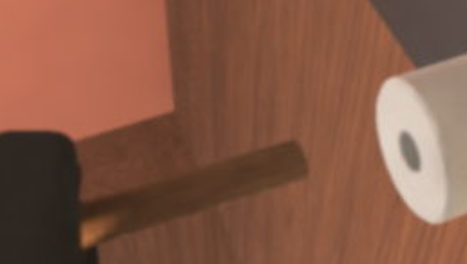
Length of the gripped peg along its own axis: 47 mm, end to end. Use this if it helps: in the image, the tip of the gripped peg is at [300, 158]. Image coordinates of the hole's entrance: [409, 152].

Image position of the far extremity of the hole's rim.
[401, 154]
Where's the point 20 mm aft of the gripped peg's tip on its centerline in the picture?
[105, 219]
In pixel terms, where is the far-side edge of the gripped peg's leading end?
[294, 160]
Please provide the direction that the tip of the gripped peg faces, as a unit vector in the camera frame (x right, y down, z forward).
[0.92, -0.29, 0.25]
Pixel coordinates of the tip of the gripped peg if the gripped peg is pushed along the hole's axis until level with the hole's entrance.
[399, 126]
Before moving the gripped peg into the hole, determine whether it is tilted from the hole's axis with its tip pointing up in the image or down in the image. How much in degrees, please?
down, 1 degree
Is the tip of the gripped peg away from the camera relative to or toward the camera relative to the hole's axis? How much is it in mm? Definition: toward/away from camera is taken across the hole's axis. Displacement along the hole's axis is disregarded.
away, 0.2 mm
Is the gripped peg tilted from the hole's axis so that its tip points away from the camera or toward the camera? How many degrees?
away, 1 degree
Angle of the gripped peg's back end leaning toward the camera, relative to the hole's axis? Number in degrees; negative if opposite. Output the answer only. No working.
+1
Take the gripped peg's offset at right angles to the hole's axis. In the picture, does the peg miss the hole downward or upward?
It misses upward in the picture.
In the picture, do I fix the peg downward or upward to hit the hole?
Fix it downward in the picture.
